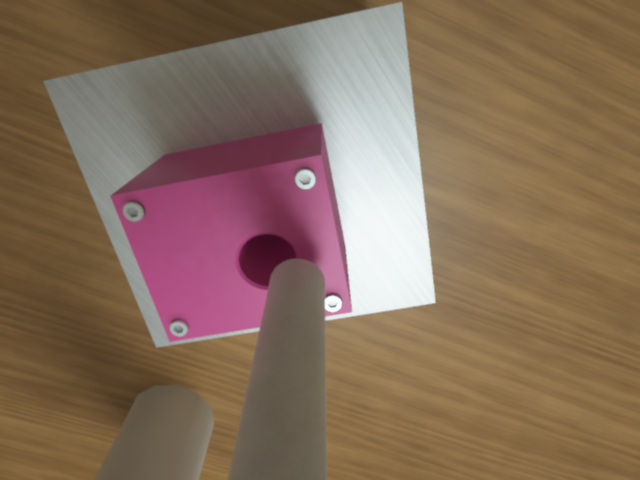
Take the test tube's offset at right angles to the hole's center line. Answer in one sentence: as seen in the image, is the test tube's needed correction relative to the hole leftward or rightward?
Its needed correction is leftward.

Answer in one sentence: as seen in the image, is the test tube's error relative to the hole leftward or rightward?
Its error is rightward.

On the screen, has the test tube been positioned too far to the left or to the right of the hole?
It has been positioned too far to the right.
